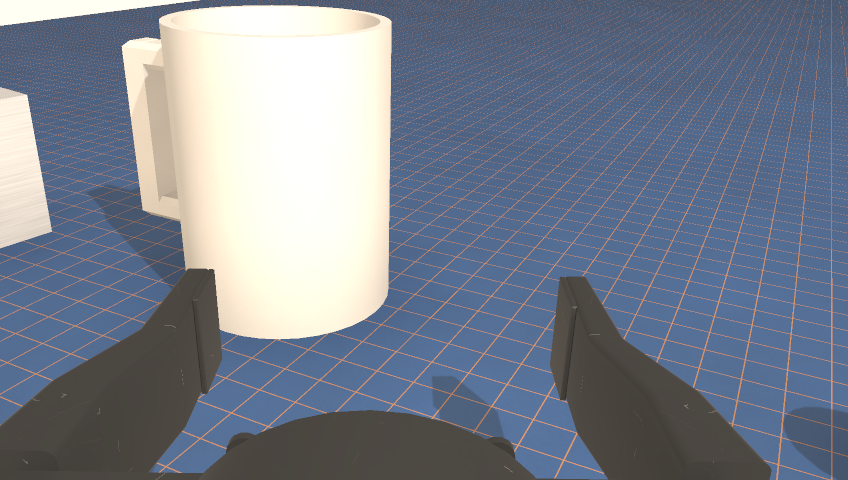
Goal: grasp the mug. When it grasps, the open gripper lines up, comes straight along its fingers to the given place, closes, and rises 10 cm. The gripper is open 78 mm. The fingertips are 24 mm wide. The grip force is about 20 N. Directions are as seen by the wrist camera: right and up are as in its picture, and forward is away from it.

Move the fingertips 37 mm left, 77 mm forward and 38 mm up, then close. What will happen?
It's held firmly, and lifts cleanly.

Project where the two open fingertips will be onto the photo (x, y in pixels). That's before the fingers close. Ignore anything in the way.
(170, 177) and (404, 183)
